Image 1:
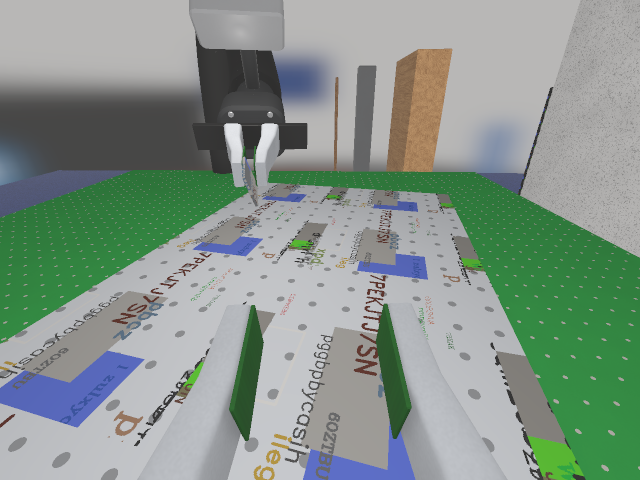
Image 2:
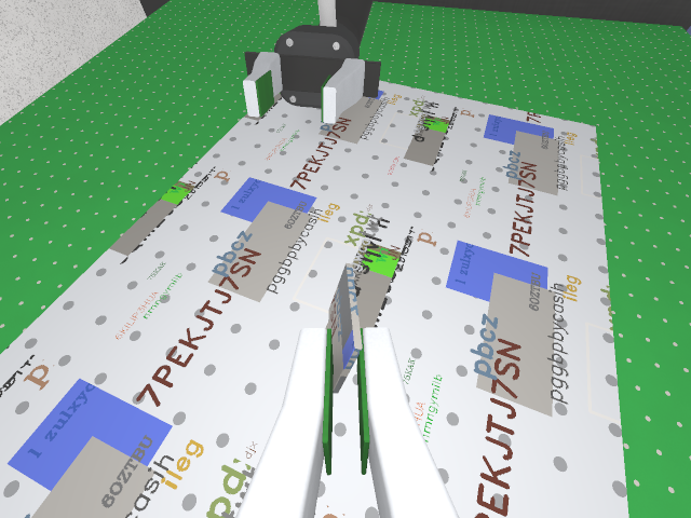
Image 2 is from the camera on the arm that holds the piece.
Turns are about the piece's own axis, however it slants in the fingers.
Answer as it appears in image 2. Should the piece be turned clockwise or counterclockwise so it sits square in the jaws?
counterclockwise
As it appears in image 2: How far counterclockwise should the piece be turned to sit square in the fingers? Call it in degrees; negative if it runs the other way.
16
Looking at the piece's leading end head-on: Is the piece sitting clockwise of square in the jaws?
no
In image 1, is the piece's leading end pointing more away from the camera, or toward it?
toward
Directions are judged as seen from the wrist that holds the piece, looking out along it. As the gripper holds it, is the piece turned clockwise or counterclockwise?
clockwise
